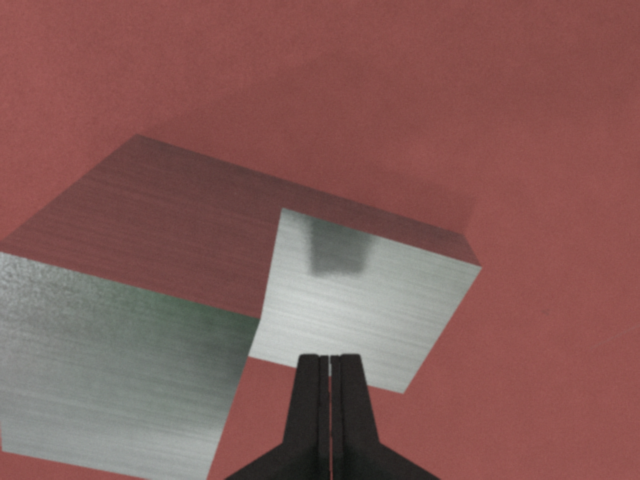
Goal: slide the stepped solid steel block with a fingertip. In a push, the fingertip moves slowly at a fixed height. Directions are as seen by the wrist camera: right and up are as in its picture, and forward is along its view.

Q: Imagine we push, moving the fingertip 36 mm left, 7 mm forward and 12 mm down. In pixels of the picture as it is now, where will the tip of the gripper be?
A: [184, 416]

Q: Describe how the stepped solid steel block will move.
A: It slides, and turns clockwise by about 20° (seen from above).

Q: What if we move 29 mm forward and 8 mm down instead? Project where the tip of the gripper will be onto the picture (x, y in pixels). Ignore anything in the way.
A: [327, 375]

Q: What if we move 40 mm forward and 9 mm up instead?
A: [327, 309]
